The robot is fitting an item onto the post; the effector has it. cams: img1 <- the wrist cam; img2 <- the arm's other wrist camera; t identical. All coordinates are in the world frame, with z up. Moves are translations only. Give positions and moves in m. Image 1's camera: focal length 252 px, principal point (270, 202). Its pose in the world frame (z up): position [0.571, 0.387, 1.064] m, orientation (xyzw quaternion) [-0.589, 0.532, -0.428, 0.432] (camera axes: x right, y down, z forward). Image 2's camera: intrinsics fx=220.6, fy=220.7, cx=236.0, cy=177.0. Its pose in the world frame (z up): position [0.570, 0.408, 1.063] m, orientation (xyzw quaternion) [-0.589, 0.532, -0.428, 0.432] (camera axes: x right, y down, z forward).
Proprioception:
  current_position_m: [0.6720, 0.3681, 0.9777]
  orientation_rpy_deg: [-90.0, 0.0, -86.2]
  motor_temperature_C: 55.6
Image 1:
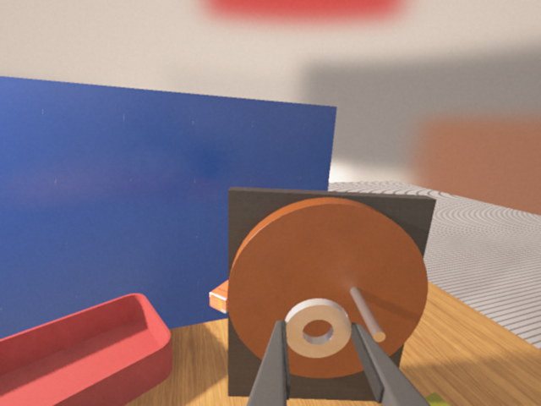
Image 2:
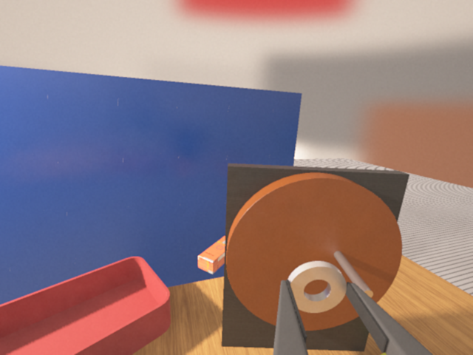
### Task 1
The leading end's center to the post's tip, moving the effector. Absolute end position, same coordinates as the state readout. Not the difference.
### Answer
[0.6781, 0.3347, 0.9687]
